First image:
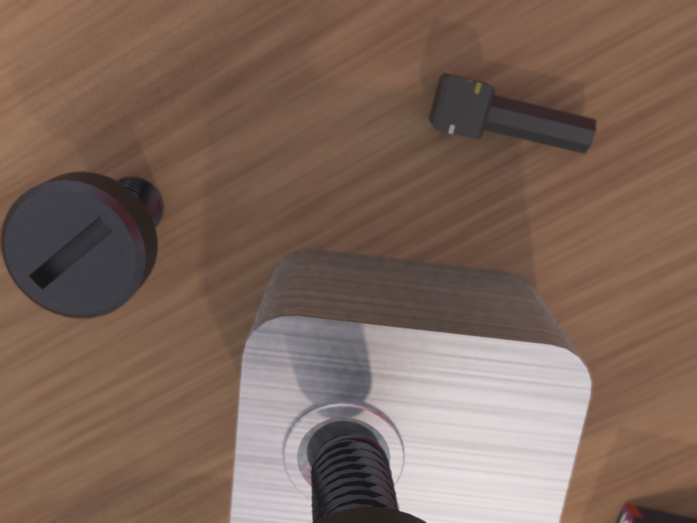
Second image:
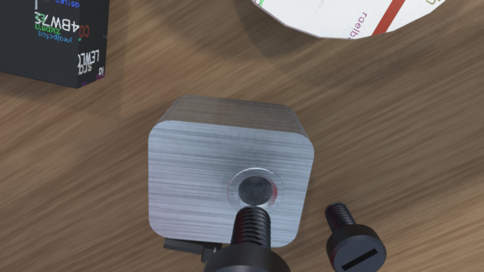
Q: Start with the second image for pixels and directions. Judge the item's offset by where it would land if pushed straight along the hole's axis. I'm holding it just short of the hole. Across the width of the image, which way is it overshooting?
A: To the left.
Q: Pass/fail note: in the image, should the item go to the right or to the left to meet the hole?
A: To the right
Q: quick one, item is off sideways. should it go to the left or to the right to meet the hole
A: to the right
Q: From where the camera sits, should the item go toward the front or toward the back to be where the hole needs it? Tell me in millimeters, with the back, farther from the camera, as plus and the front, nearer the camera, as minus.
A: -6.0 mm
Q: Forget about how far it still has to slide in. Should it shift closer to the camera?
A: Yes
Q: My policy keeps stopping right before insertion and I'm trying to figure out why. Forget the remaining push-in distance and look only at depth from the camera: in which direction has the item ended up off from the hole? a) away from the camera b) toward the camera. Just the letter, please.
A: a
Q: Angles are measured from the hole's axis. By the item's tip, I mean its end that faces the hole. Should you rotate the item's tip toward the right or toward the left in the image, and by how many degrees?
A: Toward the left, 5°
